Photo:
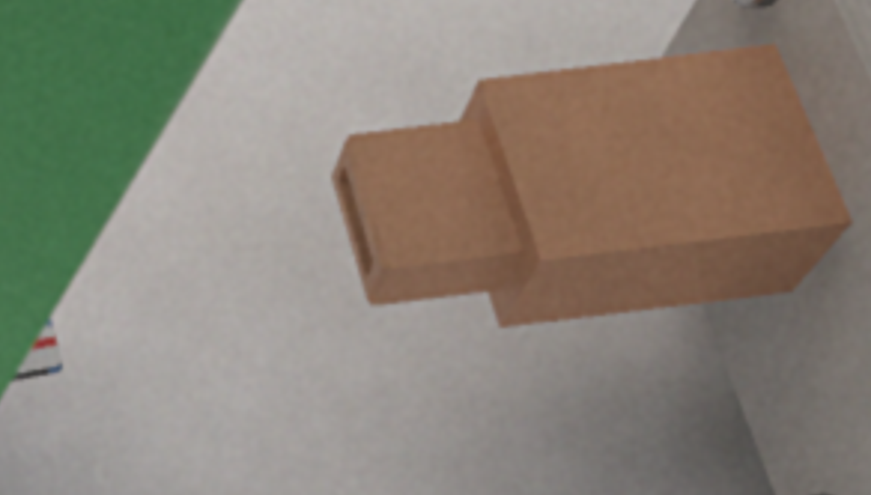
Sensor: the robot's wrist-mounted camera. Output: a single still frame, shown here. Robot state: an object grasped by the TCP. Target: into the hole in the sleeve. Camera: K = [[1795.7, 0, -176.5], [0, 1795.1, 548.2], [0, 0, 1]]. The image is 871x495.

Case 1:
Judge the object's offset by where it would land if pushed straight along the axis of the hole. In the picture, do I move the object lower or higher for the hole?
Move it higher in the picture.
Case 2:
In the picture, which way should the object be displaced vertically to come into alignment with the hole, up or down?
Up
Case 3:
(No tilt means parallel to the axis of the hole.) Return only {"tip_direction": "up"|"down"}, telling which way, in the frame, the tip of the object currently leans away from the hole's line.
{"tip_direction": "up"}
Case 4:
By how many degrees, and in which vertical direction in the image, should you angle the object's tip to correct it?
4° down
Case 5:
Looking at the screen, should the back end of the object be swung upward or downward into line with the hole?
upward
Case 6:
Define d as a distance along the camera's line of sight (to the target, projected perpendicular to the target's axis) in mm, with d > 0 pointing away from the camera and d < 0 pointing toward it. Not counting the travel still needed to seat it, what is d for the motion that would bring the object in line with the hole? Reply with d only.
-1.2
